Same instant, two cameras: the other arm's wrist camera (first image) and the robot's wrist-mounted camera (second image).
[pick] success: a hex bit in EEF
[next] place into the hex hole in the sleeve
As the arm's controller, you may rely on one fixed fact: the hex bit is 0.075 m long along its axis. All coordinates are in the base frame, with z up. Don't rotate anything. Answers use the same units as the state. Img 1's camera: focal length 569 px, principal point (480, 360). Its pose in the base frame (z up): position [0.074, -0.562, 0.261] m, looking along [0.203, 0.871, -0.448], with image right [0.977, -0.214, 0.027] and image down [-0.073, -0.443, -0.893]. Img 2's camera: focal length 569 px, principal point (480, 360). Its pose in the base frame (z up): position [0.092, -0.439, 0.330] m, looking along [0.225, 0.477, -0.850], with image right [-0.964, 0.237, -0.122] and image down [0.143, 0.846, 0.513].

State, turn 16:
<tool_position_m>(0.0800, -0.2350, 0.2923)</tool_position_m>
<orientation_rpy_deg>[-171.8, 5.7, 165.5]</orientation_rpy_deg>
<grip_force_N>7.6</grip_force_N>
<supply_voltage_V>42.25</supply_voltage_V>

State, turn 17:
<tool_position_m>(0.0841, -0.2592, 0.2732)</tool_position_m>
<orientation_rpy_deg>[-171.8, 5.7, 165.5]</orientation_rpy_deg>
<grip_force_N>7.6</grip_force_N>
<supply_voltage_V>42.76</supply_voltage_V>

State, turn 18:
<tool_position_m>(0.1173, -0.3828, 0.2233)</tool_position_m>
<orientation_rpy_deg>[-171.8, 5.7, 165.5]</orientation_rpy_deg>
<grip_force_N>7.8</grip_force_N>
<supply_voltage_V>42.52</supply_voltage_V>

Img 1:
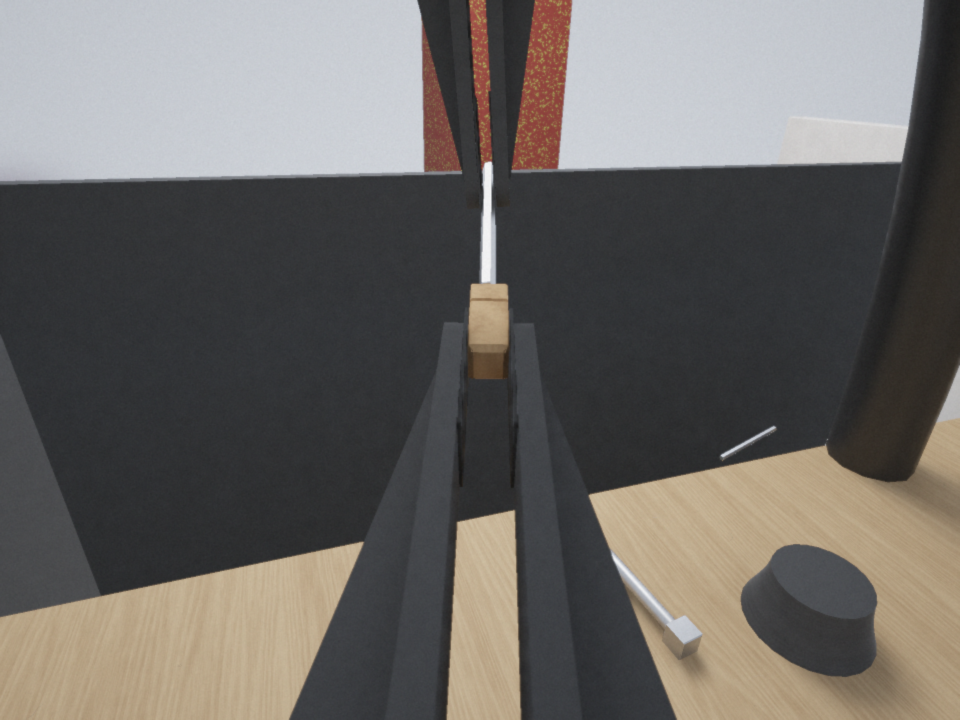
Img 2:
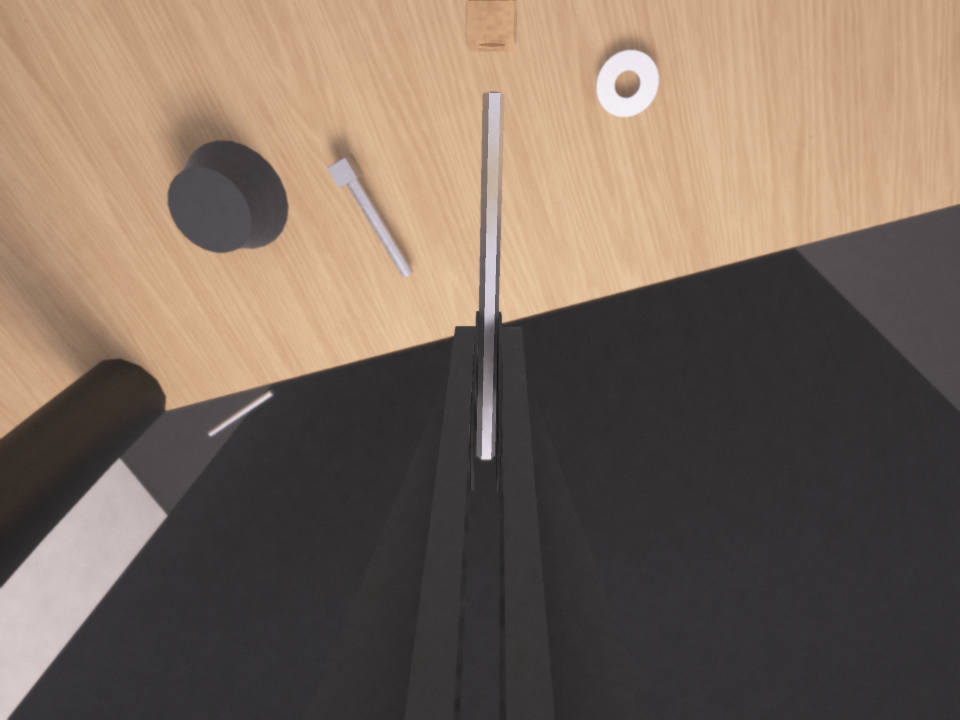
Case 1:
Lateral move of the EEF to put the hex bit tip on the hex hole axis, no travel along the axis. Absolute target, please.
(0.1177, -0.3832, 0.2246)
